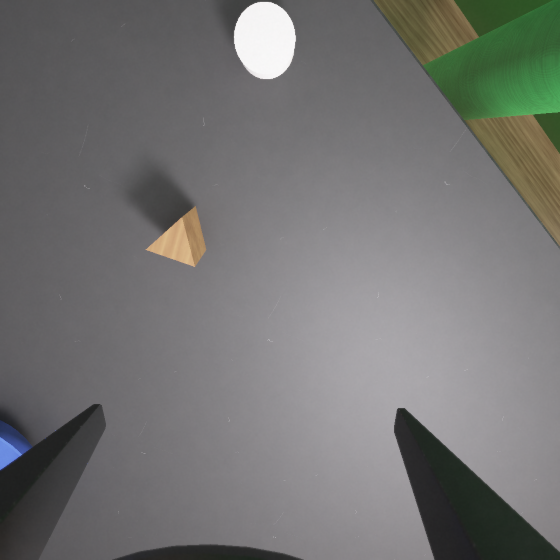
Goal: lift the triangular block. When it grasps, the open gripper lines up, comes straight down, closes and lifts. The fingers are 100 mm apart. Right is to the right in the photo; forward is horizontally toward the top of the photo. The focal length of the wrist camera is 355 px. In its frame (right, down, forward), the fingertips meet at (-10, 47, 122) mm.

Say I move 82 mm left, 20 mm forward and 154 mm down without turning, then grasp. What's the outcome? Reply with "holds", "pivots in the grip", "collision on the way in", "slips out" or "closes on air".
holds
